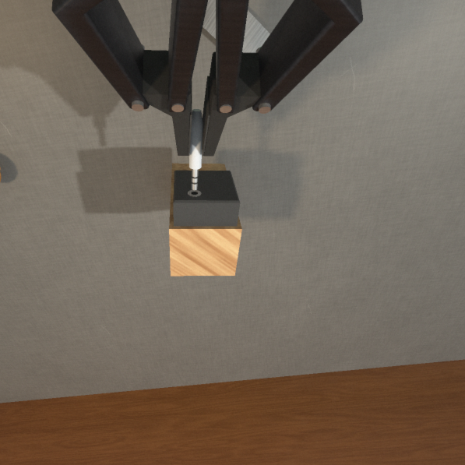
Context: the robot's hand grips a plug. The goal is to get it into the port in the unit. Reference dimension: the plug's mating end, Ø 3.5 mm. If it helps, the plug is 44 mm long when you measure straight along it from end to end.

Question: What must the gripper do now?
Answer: It's lined up and straight, so guide it straight in.

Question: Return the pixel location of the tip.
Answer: [194, 189]

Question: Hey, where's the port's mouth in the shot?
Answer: [194, 193]

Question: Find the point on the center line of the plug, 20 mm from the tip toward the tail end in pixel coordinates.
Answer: [195, 156]

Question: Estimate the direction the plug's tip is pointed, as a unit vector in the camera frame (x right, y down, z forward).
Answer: [-0.03, 0.78, 0.63]

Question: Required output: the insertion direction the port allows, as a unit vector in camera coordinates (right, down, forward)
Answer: [-0.03, 0.78, 0.63]

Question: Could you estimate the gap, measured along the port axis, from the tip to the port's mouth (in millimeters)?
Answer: 2.3 mm

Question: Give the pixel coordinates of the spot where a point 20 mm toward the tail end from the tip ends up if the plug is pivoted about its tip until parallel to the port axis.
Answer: [195, 156]

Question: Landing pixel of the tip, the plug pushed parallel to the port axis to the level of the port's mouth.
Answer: [194, 193]

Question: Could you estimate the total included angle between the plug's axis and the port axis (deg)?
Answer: 0 degrees
